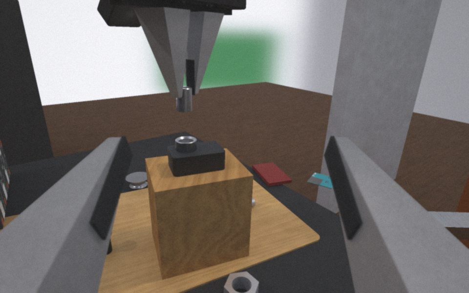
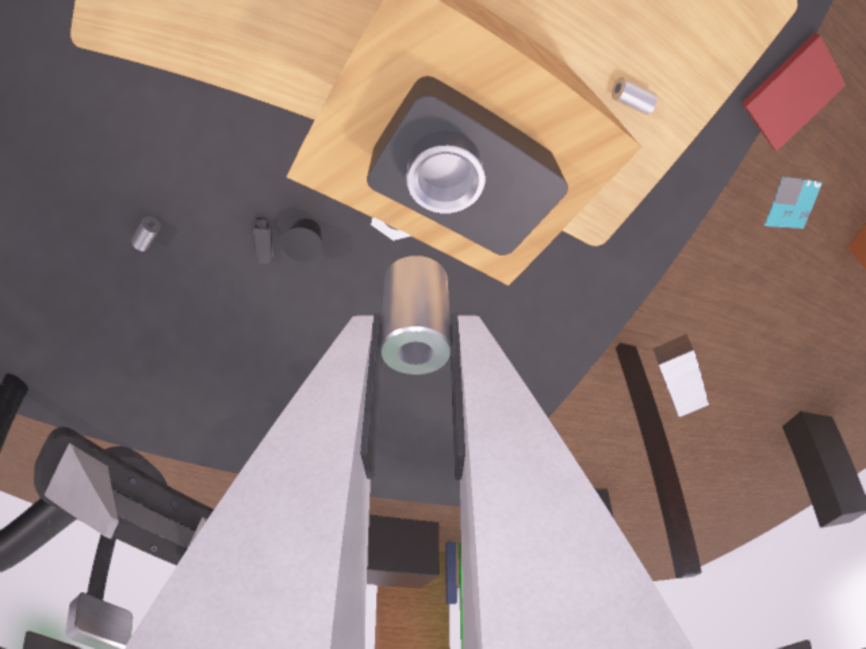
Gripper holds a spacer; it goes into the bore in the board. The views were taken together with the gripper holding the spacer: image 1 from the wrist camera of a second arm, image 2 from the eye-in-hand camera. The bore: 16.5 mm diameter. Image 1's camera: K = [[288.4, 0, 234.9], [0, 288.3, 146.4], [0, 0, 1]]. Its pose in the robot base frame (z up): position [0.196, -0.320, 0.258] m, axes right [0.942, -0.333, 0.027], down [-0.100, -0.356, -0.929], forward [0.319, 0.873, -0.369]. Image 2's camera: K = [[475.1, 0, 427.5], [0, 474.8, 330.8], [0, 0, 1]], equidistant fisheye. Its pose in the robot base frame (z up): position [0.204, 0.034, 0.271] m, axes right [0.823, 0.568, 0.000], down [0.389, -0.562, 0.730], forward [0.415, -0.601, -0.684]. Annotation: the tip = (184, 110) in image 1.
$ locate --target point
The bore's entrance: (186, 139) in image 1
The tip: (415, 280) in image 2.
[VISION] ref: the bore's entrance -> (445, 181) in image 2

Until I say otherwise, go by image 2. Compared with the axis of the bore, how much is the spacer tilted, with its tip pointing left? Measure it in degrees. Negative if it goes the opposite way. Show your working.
Tip at (415, 280)
20 mm back along its center line: (415, 341)
If it were straight, that would be at (414, 341)
The difference has a component of 1.6 px right
At about 4.61 px/mm, that's 1.6 / 4.61 = 0.3 mm
Its rear end leans asin(0.3 / 20) = 1° that way, so its tip points left
Answer: 1
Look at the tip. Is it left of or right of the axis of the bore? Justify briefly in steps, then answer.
Tip at (415, 280), bore at (445, 181)
Gap along the axis ≈ 36.1 mm
Pushed straight in, it lands at (418, 203)
Its miss has a component of 27.9 px left
Scale that way ≈ 3.34 px/mm
Offset = 27.9 / 3.34 = 8.4 mm
Answer: Left
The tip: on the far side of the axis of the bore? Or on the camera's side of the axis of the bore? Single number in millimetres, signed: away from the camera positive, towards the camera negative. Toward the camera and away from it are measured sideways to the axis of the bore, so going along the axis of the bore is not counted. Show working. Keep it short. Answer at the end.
Image 2: tip at (415, 280), bore at (445, 181)
Image 1: tip at (184, 110), bore at (186, 139)
Let g be the gap along the axis, d the offset away from image 2's camera, and s the offset to the right in image 2
s ≈ -8.4 mm
In image 2 it looks 23.8 mm out along the axis: 0.48 g + 0.87 d + 0.05 s = 23.8
In image 1 it looks 30.0 mm out along the axis: 0.94 g - 0.24 d + 0.24 s = 30.0
Solving: g = 36.1 mm, d = 7.9 mm
Answer: 7.9
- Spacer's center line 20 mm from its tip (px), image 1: (184, 90)
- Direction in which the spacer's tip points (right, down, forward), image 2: [-0.02, -0.74, 0.68]
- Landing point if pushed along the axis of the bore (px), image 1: (185, 143)
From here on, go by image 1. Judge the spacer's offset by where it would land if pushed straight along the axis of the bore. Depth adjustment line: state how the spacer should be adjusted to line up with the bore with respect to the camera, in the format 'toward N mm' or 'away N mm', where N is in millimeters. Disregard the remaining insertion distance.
away 11.4 mm
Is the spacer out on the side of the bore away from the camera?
No
